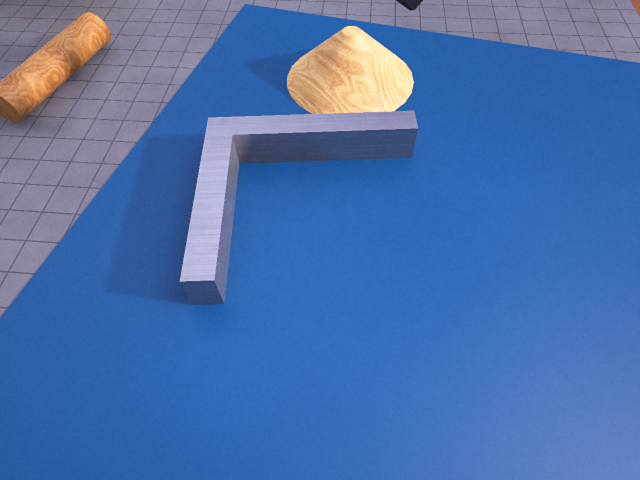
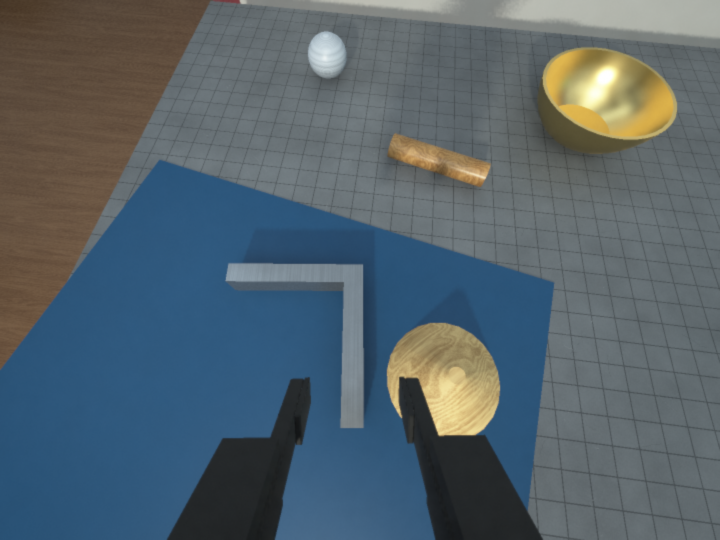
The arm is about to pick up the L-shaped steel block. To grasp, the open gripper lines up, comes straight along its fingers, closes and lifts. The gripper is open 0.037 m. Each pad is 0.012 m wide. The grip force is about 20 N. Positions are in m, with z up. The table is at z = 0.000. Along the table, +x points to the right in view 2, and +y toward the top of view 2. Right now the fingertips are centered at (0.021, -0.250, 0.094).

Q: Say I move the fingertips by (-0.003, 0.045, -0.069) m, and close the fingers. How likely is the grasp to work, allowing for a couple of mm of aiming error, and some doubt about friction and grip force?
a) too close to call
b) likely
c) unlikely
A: c

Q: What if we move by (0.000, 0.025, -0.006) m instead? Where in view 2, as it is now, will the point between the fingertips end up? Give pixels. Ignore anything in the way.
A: (355, 331)

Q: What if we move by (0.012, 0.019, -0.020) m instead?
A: (378, 349)

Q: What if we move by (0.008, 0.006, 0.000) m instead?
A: (374, 373)

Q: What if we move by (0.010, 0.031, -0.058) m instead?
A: (371, 339)
